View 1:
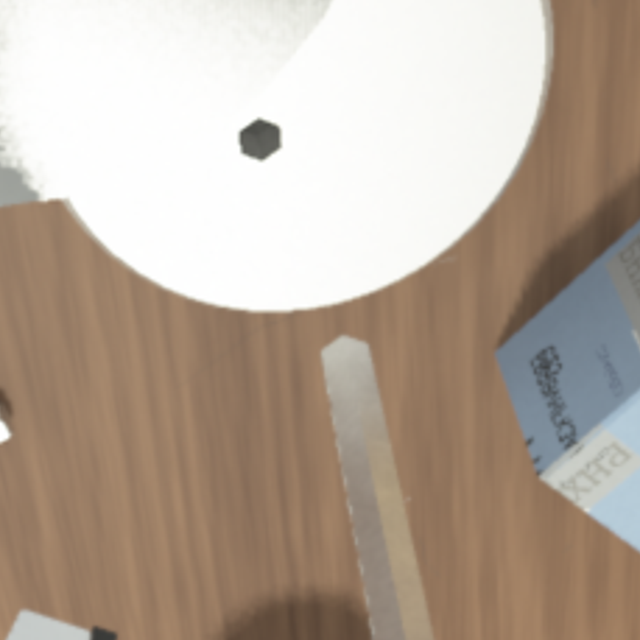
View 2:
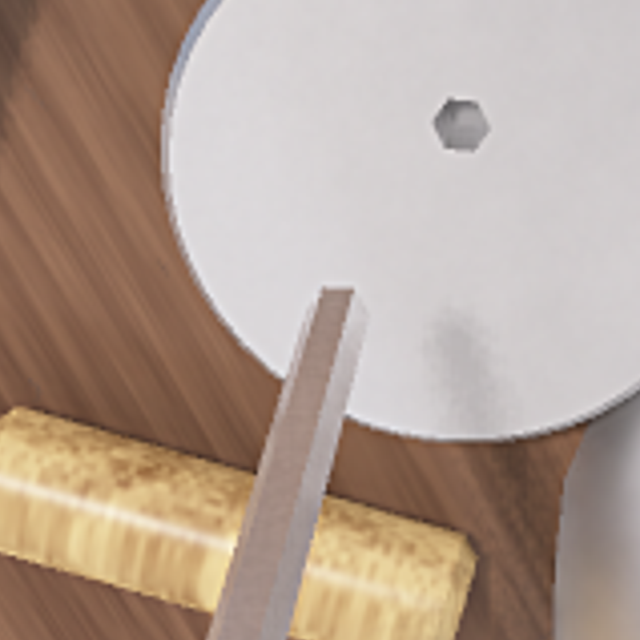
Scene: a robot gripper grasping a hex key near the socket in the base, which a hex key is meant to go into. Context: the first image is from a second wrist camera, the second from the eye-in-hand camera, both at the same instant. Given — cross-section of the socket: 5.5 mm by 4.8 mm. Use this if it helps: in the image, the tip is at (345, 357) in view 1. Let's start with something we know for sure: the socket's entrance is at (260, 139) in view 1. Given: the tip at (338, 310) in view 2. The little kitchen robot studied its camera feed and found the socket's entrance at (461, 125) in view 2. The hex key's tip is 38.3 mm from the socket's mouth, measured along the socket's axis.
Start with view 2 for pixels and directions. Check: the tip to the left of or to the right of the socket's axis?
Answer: Left
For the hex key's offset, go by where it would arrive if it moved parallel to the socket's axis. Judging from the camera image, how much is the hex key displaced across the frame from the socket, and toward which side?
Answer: 3.7 mm toward the left
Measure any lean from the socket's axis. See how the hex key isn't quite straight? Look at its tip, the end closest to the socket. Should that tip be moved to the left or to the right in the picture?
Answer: Right
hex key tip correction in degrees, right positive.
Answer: 4
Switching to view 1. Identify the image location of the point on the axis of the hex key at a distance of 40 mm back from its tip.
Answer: (402, 635)
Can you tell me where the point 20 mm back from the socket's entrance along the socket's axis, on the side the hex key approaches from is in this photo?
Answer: (283, 239)
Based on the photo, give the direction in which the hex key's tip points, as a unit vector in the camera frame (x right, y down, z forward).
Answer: [-0.06, -0.68, 0.73]
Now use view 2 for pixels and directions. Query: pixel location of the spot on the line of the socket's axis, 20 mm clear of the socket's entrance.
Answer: (426, 217)
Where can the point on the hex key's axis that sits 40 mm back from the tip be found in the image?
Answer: (253, 614)
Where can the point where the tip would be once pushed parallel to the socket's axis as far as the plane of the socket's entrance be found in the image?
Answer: (418, 121)
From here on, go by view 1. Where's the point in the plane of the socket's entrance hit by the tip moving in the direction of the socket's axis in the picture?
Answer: (293, 151)
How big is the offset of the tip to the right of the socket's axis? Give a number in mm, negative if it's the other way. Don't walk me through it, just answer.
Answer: 3.1
